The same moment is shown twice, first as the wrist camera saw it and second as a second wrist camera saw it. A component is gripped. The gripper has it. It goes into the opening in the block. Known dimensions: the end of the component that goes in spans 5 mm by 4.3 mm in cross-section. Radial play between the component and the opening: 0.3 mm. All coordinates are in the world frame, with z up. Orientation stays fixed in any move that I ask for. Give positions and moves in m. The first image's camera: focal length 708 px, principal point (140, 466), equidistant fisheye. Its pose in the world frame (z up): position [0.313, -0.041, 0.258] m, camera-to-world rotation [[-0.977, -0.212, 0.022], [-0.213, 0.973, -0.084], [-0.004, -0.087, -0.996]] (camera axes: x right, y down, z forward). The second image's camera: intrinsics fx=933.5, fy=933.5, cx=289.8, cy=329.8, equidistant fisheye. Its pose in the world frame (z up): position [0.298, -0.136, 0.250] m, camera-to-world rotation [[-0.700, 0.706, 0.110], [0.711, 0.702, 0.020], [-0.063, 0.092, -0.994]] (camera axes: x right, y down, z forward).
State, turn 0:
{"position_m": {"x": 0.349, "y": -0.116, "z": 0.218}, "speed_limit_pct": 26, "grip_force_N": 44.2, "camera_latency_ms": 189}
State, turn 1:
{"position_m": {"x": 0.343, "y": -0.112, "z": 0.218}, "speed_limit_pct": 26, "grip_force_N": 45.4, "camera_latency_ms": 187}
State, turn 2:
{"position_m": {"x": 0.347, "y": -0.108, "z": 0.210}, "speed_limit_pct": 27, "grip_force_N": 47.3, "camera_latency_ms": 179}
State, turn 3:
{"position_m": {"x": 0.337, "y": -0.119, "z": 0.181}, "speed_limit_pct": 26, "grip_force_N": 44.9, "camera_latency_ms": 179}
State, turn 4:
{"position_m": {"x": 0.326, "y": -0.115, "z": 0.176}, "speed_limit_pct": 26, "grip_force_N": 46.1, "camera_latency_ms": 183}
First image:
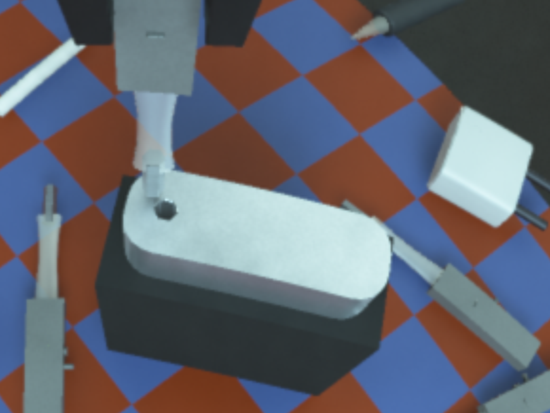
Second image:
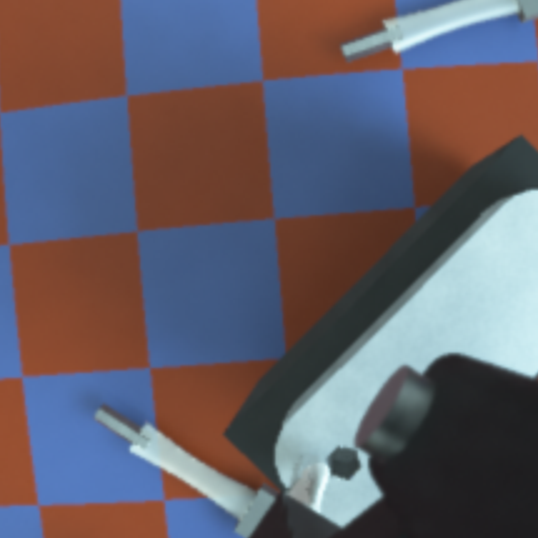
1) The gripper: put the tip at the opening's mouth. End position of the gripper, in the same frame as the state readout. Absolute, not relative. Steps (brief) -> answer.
Now at {"x": 0.326, "y": -0.115, "z": 0.176}
Move by {"x": -0.004, "y": 0.003, "z": -0.002}
x: 0.326 - 0.004 = 0.322
y: -0.115 + 0.003 = -0.112
z: 0.176 - 0.002 = 0.174
So: {"x": 0.322, "y": -0.112, "z": 0.174}
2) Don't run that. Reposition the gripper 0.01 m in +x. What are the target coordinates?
{"x": 0.336, "y": -0.115, "z": 0.176}
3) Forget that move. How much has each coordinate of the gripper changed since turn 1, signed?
{"x": -0.017, "y": -0.003, "z": -0.042}
